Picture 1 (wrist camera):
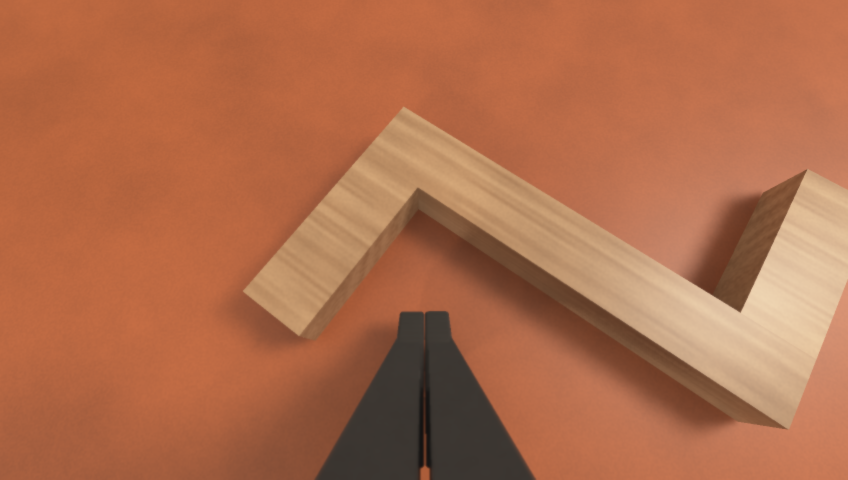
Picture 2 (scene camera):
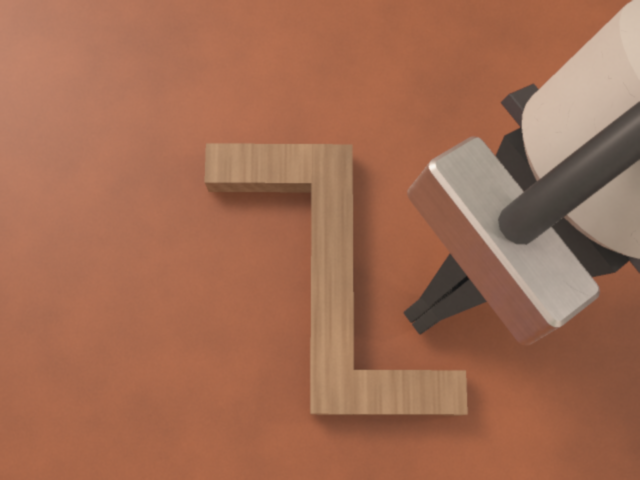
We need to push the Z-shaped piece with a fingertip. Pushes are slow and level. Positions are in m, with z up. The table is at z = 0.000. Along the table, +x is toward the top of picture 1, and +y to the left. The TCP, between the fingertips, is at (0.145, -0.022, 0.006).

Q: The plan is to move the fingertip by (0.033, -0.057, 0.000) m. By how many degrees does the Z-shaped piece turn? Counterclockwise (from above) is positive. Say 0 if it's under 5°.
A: 0

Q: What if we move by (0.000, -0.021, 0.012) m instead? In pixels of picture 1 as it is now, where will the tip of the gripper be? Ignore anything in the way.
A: (508, 339)
